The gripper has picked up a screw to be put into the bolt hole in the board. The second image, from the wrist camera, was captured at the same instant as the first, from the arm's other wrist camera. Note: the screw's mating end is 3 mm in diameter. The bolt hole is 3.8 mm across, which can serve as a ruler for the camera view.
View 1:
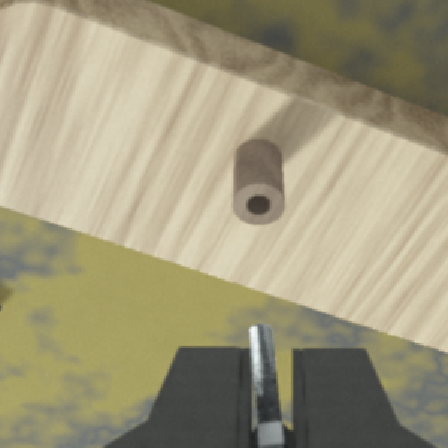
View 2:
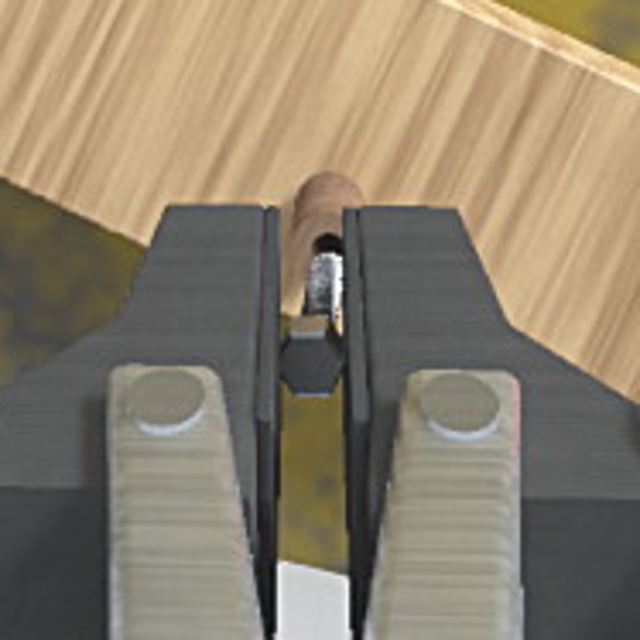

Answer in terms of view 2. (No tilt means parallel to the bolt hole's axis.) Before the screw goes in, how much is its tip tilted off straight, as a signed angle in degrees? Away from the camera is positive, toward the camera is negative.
+3°
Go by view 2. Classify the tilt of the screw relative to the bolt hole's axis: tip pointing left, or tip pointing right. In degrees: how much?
4 degrees right
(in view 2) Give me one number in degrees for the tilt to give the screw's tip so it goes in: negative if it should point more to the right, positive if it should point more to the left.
+4°
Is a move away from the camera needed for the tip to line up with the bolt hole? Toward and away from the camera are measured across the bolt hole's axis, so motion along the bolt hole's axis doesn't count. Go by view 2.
yes
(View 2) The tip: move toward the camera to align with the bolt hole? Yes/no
no
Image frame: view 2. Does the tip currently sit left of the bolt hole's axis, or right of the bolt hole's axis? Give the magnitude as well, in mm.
0.1 mm left
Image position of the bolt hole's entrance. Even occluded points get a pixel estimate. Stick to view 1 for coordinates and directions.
(258, 205)
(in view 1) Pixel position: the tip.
(260, 329)
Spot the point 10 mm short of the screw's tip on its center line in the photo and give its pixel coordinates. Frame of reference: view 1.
(267, 396)
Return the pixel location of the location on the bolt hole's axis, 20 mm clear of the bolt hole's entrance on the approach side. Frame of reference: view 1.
(260, 306)
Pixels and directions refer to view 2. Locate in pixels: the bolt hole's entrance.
(329, 251)
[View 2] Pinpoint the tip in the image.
(327, 269)
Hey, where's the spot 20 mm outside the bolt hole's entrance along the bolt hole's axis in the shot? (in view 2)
(327, 350)
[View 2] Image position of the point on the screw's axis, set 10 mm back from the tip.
(318, 318)
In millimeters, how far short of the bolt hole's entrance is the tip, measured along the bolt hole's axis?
18.1 mm
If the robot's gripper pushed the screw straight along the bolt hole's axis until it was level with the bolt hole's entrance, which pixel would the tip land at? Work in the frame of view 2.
(329, 191)
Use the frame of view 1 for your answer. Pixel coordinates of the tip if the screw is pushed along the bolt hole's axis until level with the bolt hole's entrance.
(259, 236)
